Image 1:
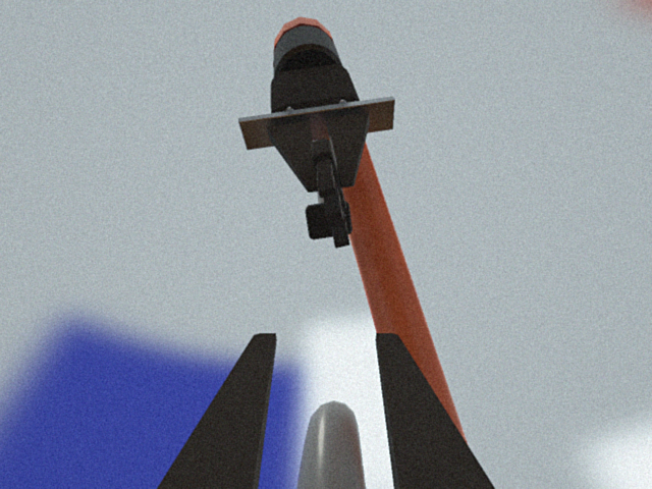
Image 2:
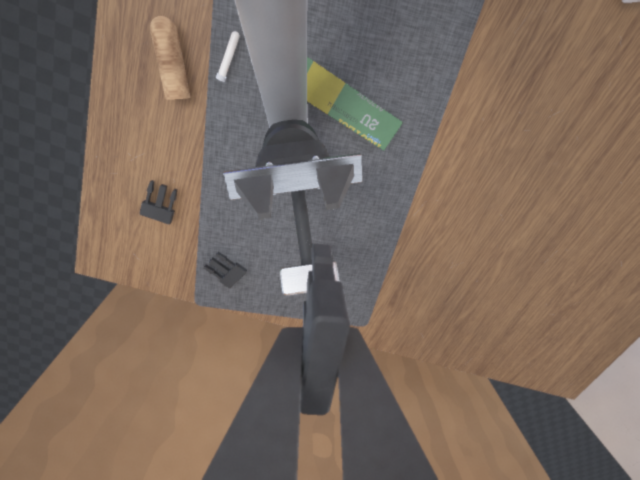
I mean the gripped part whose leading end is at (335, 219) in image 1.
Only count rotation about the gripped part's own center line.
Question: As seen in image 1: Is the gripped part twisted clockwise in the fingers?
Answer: no
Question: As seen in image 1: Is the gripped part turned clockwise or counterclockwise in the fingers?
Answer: counterclockwise
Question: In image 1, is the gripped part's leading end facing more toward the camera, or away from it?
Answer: toward
